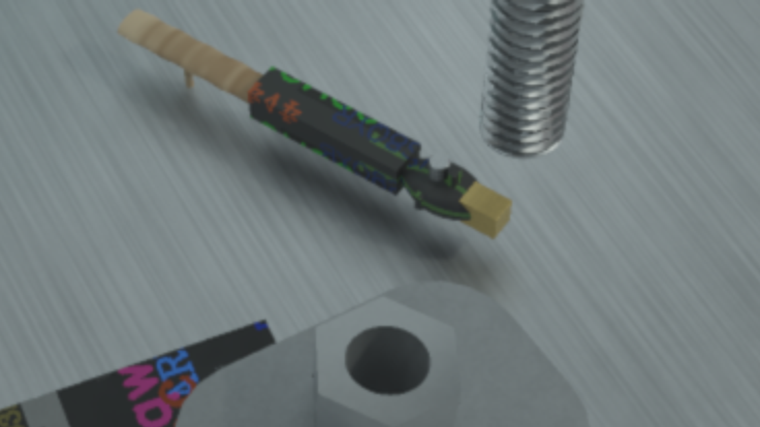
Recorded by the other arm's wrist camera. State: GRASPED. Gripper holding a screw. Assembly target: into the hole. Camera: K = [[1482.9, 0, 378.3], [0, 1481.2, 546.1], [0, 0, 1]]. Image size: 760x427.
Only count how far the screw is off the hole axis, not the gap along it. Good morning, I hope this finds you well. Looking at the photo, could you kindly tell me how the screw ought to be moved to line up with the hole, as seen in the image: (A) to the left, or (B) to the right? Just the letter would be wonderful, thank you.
A
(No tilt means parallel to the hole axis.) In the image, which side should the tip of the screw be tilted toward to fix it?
Left
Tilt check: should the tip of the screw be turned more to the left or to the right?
left
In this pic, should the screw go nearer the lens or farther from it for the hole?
Nearer
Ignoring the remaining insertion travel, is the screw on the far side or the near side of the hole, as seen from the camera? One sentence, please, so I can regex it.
It is on the far side.
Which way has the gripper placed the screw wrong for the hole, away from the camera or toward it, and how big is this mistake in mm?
Away from the camera, 18.9 mm.
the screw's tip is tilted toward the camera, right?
yes
